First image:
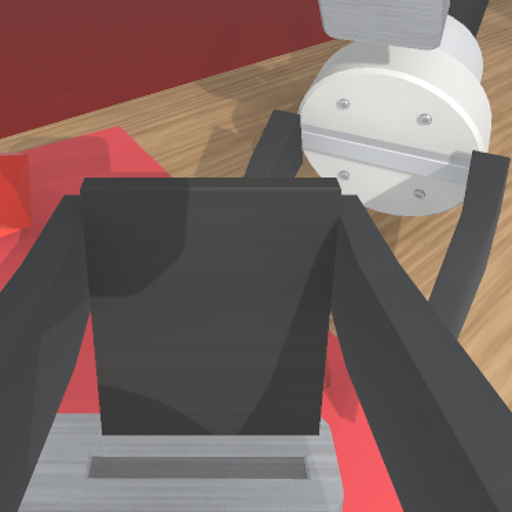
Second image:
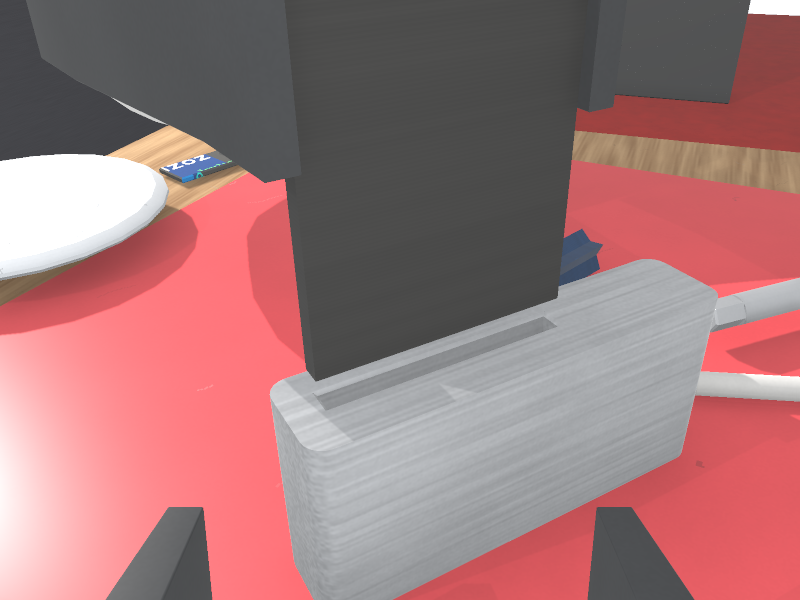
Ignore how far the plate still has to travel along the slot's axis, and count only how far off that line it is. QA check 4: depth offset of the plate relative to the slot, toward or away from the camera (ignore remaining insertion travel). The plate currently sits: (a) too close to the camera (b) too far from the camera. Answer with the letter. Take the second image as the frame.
a

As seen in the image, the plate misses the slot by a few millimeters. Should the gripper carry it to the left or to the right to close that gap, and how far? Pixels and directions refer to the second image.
To the right, 1 mm

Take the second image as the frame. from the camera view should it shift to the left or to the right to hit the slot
to the right

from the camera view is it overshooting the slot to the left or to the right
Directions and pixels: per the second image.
to the left
